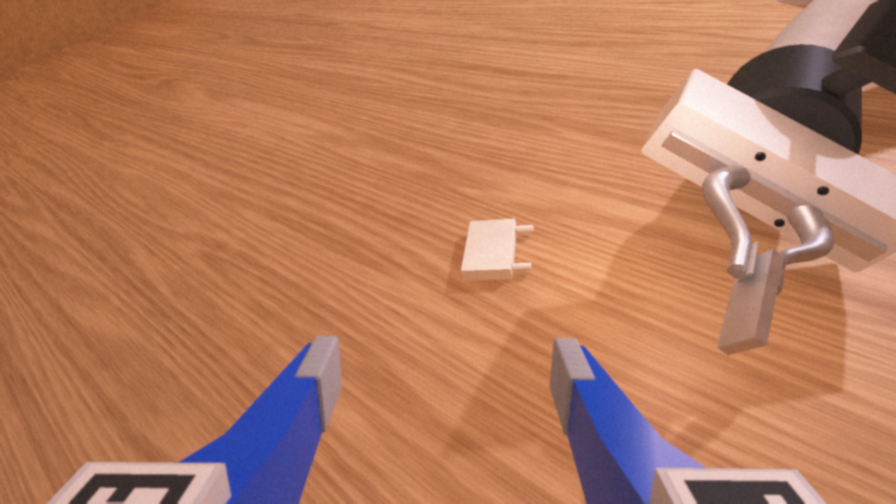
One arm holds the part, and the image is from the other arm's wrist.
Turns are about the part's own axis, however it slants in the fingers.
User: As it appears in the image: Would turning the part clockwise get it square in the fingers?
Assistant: no

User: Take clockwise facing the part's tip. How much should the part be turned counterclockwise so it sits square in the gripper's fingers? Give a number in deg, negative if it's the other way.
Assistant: 8.9

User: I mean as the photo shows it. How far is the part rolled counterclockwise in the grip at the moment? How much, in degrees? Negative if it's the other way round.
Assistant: -8.9
